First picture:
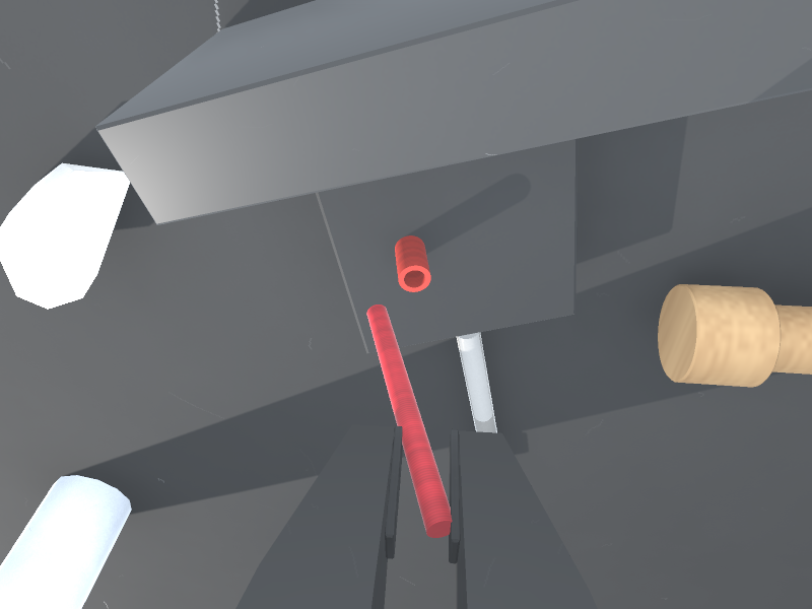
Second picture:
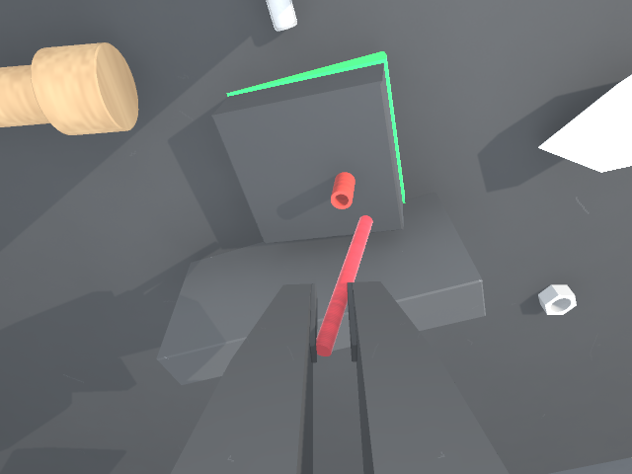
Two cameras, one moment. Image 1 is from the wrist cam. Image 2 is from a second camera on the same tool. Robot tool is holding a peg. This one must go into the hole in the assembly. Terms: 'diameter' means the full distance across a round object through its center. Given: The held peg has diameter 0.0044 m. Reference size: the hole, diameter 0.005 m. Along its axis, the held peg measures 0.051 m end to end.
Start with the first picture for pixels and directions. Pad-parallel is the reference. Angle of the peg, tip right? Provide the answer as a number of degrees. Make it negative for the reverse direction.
-16

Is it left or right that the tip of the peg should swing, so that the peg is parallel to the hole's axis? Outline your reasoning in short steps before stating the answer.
Tip at (377, 312)
50 mm back along its center line: (439, 522)
If it were straight, that would be at (390, 530)
The difference has a component of 49.2 px right
At about 6.88 px/mm, that's 49.2 / 6.88 = 7.2 mm
Its rear end leans asin(7.2 / 50) = 8° that way, so its tip points left
So: right

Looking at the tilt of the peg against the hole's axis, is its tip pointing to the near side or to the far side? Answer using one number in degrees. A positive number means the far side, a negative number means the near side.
0

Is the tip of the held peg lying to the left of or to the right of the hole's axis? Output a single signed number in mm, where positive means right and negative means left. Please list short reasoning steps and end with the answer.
Tip at (377, 312), hole at (414, 279)
Gap along the axis ≈ 11.7 mm
Pushed straight in, it lands at (375, 280)
Its miss has a component of 39.6 px left
Scale that way ≈ 4.29 px/mm
Offset = 39.6 / 4.29 = 9.2 mm
So: -9.2
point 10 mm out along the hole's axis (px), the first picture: (418, 305)
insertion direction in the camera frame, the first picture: [-0.06, -0.62, 0.78]
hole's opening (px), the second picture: (341, 200)
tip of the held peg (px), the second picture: (366, 221)
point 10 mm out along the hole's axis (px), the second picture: (338, 216)
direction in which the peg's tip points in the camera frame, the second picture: [0.29, -0.62, 0.73]
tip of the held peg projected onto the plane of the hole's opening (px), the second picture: (367, 201)

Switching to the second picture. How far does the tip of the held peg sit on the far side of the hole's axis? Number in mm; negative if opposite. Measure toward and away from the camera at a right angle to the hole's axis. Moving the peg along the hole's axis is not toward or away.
-1.0

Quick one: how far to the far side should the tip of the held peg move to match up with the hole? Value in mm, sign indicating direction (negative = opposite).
1.0

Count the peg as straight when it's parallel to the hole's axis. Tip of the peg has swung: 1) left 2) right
2

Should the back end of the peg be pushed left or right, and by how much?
Right, 8°
